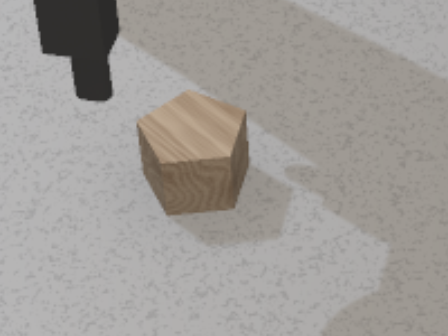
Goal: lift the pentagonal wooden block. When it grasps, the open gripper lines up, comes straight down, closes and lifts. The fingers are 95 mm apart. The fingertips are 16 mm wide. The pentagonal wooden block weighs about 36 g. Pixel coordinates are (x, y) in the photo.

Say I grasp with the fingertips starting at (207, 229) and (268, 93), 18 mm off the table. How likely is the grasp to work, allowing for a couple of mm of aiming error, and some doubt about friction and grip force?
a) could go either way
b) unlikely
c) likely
a
